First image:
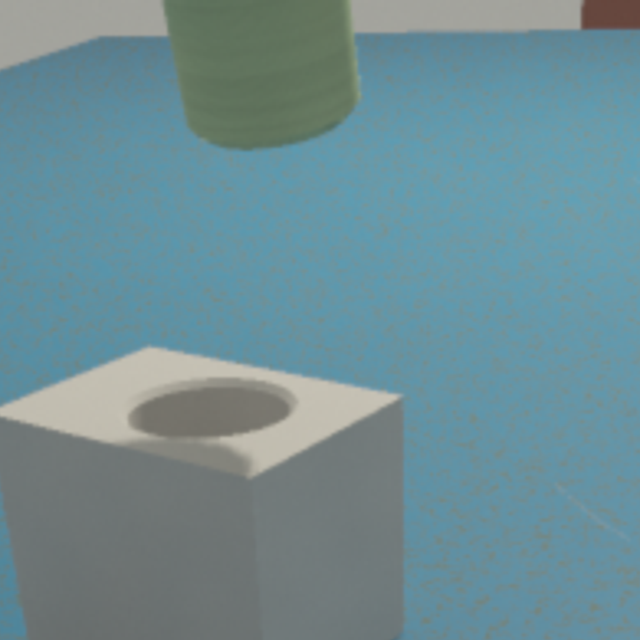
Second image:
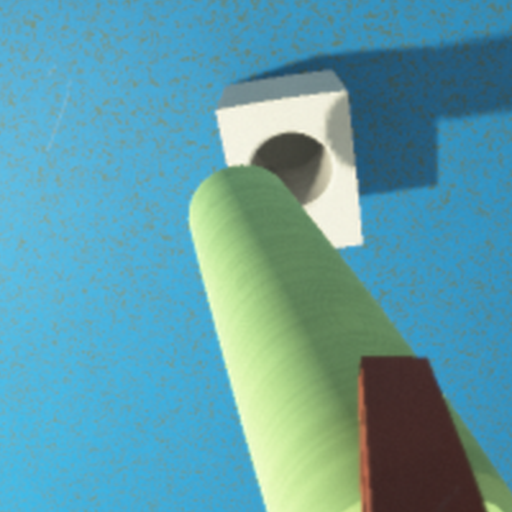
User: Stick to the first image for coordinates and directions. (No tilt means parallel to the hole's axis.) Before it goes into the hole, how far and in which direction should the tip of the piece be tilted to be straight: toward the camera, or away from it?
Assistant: 10° toward the camera
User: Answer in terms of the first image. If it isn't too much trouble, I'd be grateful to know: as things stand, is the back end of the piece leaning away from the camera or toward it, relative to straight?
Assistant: Toward
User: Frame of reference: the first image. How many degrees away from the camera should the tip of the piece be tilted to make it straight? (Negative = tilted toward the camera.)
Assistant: -10°
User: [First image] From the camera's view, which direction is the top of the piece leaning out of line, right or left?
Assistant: Left
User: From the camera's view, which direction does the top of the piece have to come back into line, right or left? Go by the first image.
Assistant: Right
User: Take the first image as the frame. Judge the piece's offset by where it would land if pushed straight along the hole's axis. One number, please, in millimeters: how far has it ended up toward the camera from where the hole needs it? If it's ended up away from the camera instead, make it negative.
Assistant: -8.1 mm
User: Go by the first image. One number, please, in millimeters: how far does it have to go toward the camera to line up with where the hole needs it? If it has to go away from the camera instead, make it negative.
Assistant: +8.1 mm
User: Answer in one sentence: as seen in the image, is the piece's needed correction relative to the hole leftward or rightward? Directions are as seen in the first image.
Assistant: Its needed correction is leftward.
